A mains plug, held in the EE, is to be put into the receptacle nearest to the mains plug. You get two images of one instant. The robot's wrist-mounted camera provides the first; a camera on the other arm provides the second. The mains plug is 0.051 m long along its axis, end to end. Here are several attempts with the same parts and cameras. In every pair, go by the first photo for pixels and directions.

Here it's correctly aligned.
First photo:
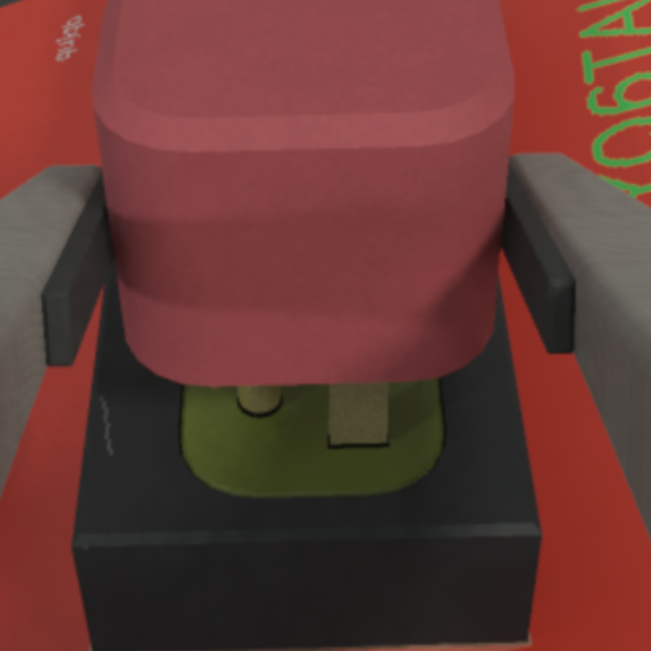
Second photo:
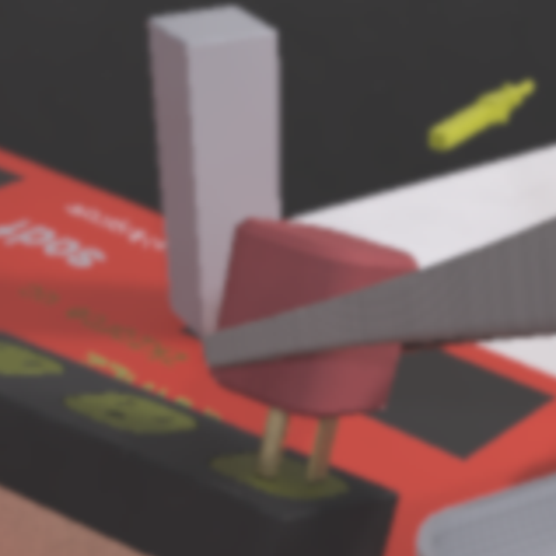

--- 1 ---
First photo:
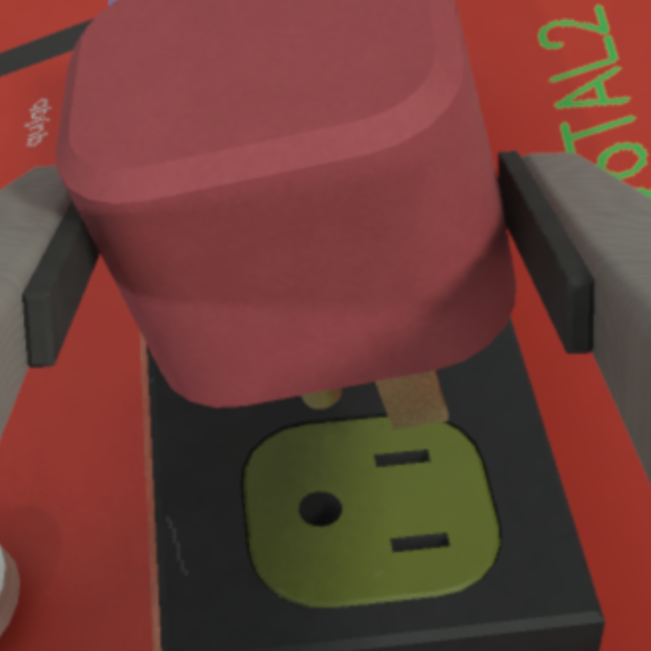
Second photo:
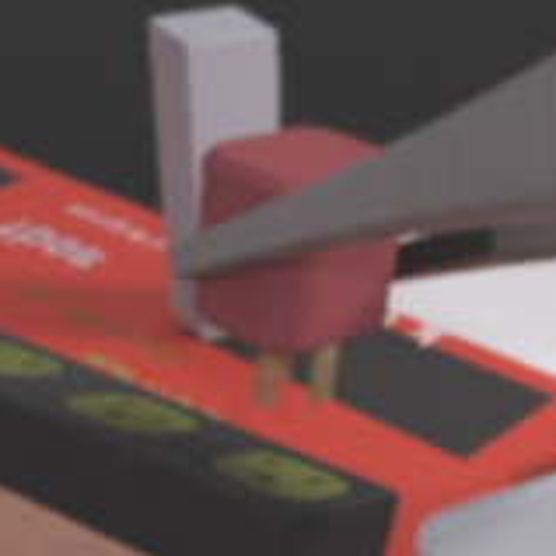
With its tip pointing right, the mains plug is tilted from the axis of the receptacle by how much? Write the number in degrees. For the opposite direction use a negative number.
13.4
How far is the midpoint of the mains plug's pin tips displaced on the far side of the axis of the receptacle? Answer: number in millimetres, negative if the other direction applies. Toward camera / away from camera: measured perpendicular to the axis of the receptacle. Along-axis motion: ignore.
4.3
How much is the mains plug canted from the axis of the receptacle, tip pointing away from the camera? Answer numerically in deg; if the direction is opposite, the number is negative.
4.1
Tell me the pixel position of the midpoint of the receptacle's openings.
(368, 503)
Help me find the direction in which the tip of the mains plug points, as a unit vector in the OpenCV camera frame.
[0.25, 0.69, 0.67]
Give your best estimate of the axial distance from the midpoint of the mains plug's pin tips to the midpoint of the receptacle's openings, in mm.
16.2

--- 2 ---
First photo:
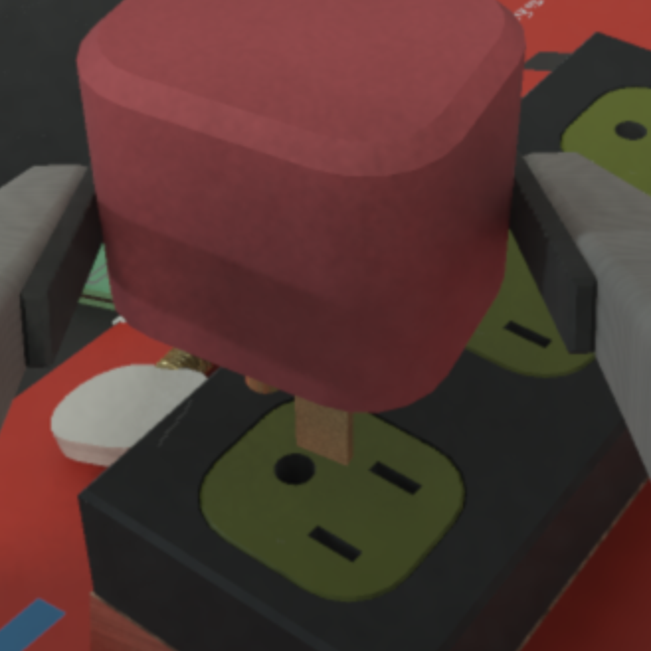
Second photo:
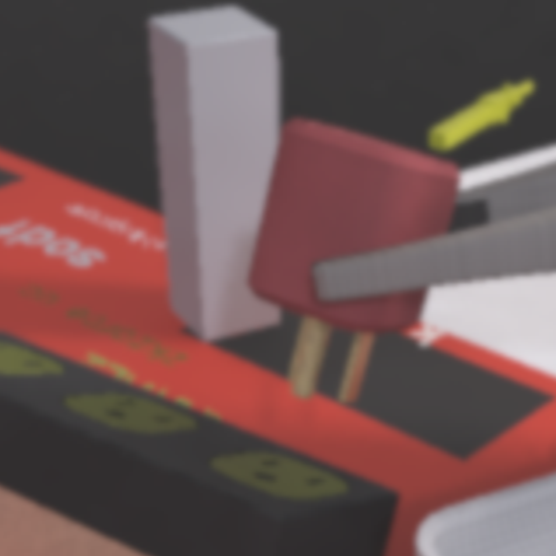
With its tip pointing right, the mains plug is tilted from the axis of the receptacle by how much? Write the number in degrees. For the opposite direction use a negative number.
0.1
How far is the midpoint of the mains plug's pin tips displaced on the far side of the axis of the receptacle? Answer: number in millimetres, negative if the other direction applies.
-2.8
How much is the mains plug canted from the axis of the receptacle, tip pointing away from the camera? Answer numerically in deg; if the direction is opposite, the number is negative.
1.9
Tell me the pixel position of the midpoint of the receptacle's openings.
(332, 490)
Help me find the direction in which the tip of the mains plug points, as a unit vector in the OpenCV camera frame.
[0.02, 0.76, 0.65]
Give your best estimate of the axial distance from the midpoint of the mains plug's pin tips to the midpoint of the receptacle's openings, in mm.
19.5
